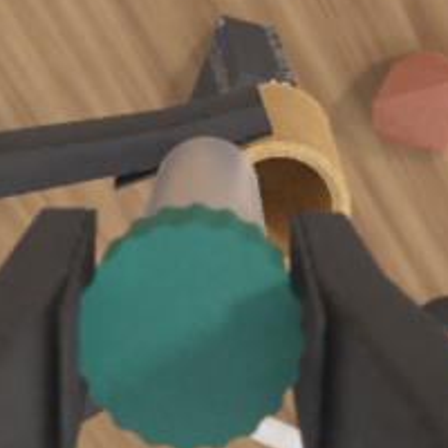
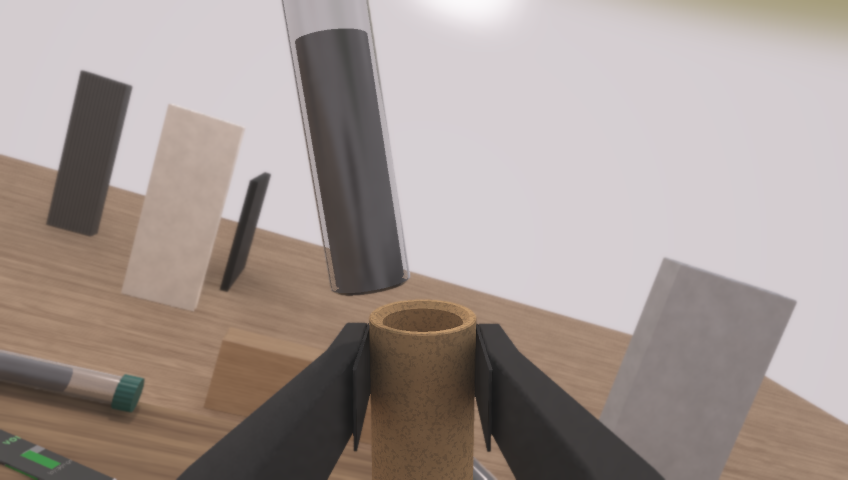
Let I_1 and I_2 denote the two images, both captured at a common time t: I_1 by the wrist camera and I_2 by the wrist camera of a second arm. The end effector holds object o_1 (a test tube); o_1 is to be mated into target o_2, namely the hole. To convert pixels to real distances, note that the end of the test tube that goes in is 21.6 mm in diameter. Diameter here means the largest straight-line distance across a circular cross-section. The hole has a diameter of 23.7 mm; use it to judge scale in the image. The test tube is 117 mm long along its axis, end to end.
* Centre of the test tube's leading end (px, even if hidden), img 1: x=206, y=187
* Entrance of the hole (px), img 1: x=279, y=210
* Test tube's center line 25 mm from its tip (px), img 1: x=204, y=207
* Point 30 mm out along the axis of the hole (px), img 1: x=284, y=259
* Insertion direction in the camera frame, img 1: [0.02, -0.15, 0.99]
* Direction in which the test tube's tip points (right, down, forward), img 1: [0.01, 0.00, 1.00]
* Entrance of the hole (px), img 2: x=422, y=315
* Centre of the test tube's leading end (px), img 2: x=371, y=285
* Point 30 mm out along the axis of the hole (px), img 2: x=422, y=214
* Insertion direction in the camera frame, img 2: [0.00, 0.98, 0.19]
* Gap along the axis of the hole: 12.3 mm
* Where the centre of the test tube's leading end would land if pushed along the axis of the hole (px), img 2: x=371, y=329
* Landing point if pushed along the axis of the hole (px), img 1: x=207, y=170

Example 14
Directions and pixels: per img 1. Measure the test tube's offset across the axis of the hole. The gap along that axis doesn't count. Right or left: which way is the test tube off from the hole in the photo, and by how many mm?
Left, 15.7 mm

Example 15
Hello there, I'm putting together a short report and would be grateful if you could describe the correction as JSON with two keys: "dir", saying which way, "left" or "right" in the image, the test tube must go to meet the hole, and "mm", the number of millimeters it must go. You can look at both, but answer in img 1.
{"dir": "right", "mm": 15.7}

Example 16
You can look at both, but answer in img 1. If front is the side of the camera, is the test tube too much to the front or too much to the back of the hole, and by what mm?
Too much to the front, 9.4 mm.

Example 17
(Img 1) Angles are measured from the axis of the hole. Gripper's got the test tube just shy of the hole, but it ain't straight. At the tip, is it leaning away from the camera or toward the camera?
Away

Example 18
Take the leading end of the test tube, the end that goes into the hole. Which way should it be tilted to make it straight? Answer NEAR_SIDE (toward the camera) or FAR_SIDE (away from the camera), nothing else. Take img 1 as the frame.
NEAR_SIDE

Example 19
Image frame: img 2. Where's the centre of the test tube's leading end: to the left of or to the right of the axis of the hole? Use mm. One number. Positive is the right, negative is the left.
-14.4

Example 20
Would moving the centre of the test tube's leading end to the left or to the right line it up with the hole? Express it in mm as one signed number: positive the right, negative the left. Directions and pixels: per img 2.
+14.4

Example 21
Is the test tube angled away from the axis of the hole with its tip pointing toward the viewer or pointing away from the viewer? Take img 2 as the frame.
Toward

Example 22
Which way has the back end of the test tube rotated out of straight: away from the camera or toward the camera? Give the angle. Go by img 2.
Away from the camera, 4°
